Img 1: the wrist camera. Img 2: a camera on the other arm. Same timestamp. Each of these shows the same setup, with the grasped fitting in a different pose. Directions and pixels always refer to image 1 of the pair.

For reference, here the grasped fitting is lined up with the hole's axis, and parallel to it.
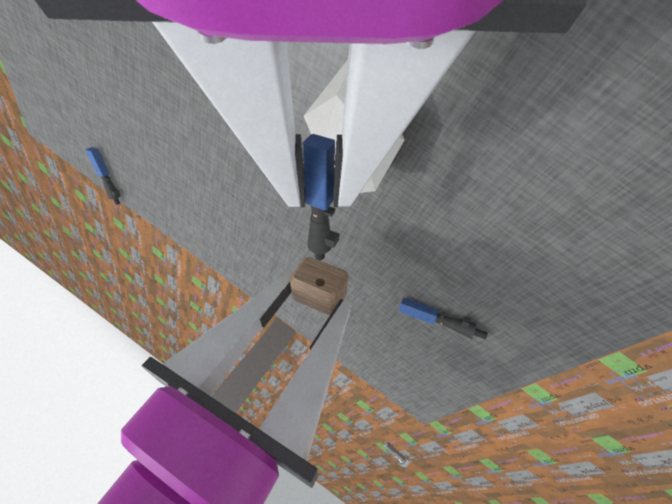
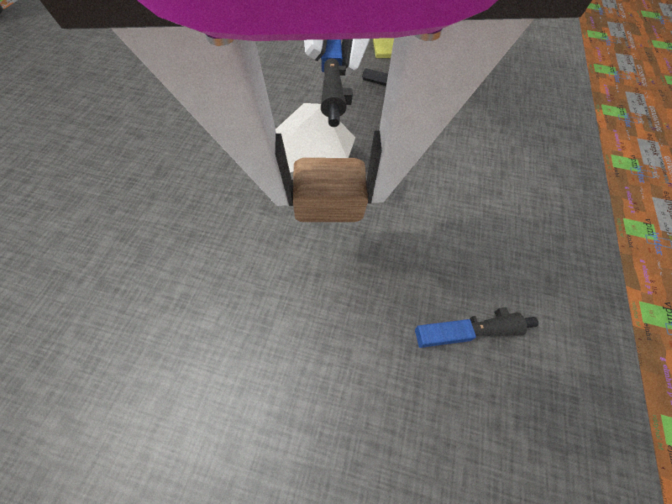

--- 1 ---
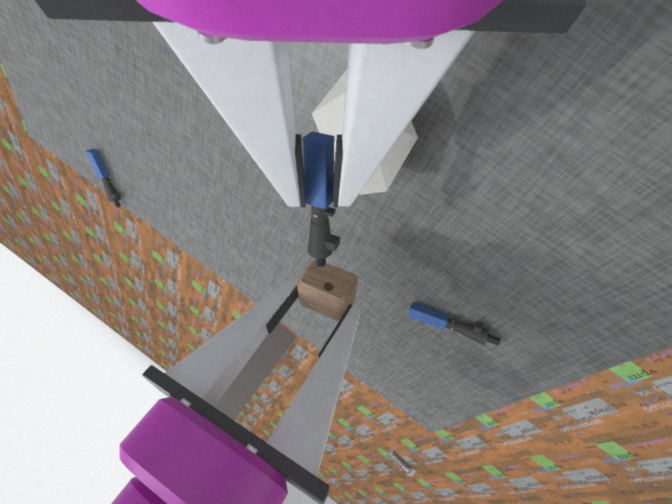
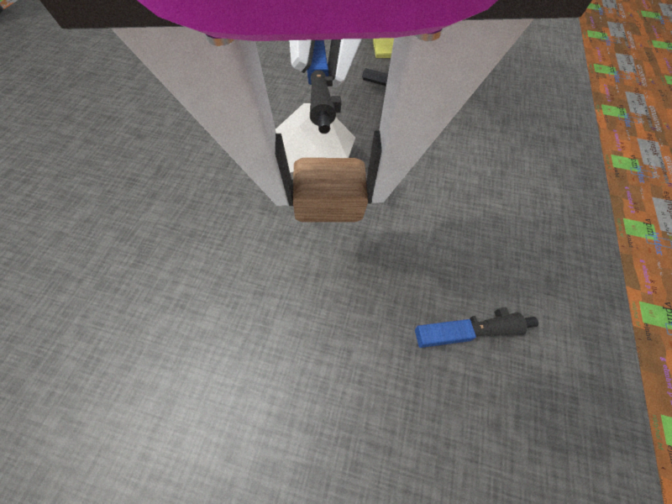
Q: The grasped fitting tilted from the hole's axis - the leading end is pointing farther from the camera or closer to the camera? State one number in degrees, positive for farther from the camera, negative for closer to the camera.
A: -7

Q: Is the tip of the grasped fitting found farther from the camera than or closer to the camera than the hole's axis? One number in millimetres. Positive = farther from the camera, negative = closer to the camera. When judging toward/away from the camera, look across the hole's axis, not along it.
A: 1.2

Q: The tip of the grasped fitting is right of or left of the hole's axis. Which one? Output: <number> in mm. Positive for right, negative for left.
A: -4.6
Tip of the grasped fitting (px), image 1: (320, 263)
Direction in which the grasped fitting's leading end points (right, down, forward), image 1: [-0.02, 0.74, 0.67]
